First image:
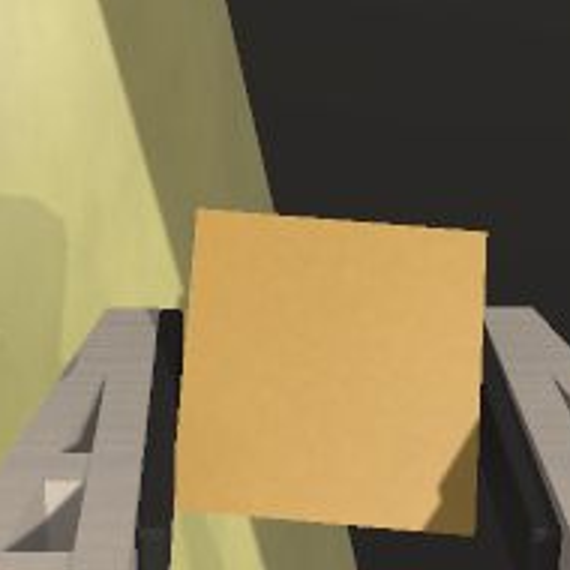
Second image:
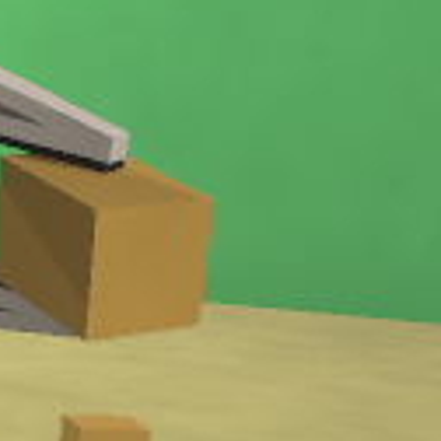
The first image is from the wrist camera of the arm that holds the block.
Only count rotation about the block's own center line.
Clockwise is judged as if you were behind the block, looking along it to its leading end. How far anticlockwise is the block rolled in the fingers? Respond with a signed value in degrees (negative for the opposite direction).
-5

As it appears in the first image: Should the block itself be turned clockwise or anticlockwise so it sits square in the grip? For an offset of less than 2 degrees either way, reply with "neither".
Anticlockwise
